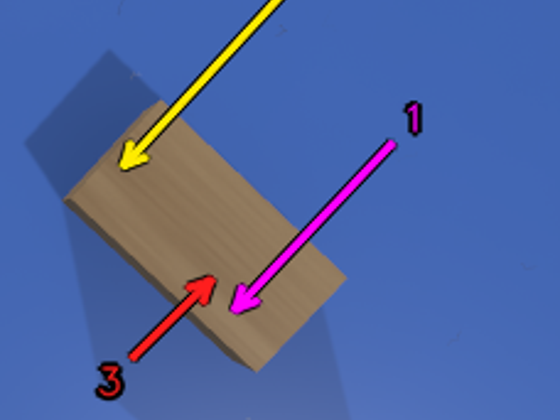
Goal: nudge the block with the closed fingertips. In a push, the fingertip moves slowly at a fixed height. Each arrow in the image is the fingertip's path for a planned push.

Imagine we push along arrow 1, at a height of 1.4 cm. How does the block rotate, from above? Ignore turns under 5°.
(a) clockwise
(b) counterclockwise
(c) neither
a
